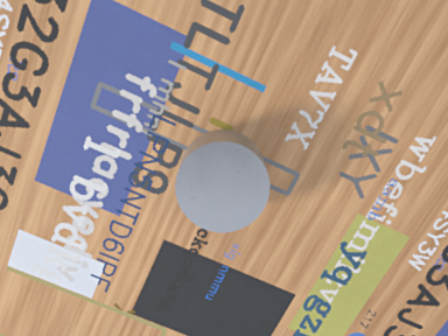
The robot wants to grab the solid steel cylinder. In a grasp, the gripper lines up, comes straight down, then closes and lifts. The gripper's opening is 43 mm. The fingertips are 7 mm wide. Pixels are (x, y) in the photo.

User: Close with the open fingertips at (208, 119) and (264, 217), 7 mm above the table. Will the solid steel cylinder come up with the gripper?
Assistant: Yes.
